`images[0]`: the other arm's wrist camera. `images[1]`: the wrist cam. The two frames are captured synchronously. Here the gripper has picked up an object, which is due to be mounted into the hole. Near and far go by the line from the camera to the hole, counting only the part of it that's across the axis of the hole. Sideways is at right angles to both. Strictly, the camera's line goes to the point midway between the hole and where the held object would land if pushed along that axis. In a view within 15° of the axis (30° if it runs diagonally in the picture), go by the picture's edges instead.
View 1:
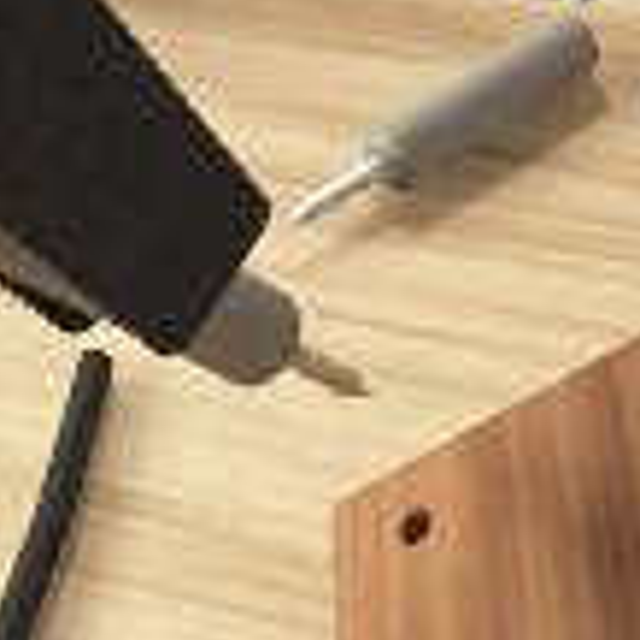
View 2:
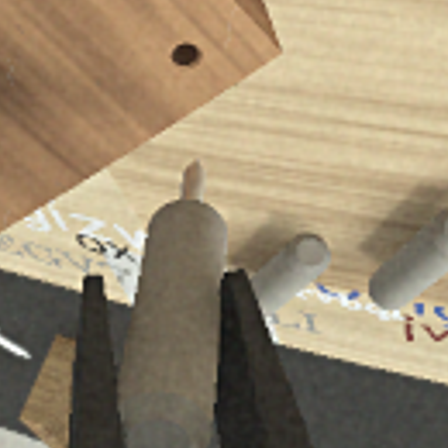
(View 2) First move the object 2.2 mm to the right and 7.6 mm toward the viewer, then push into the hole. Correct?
No. Swing the object's back end 9° to the right and 19° away from the viewer, pivoting on its tip. Then make that move, and slide it straight in.
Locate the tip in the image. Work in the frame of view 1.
(371, 396)
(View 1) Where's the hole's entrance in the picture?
(414, 526)
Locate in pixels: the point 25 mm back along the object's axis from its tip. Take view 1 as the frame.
(236, 325)
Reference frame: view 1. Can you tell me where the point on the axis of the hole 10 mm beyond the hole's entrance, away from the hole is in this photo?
(360, 478)
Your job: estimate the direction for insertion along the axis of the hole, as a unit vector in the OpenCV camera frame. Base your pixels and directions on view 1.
[0.62, 0.58, 0.54]
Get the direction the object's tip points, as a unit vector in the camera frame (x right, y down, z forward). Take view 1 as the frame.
[0.56, 0.31, 0.77]
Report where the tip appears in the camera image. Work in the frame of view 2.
(196, 159)
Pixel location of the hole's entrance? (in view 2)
(185, 56)
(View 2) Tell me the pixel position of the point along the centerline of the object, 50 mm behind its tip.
(169, 365)
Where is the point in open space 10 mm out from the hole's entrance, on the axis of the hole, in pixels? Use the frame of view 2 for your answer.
(196, 99)
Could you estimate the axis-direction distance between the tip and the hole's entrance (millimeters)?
14.3 mm
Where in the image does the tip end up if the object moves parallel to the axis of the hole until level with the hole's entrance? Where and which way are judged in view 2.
(180, 96)
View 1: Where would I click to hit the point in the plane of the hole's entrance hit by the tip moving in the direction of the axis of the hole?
(448, 467)
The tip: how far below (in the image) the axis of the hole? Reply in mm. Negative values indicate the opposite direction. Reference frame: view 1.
-7.5
